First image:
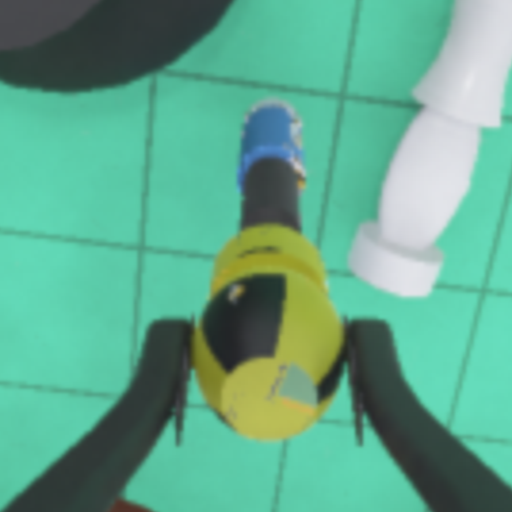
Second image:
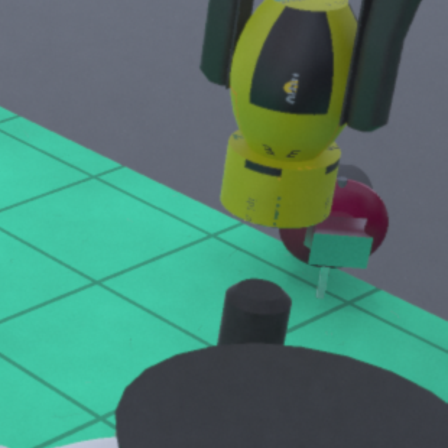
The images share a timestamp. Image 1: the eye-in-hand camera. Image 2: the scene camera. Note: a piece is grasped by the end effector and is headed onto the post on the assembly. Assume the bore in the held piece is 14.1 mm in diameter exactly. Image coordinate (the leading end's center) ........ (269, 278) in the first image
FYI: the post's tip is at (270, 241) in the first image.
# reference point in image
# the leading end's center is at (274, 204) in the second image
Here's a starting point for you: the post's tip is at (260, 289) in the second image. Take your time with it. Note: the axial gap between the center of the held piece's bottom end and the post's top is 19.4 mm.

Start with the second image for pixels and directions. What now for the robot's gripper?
It's lined up and straight, so slide it straight on.
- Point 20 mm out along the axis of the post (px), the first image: (269, 281)
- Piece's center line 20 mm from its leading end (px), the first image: (269, 328)
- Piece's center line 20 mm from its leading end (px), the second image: (290, 110)
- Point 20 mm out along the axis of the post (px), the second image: (275, 201)
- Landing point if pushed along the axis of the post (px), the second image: (259, 290)
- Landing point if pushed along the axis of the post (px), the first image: (269, 239)
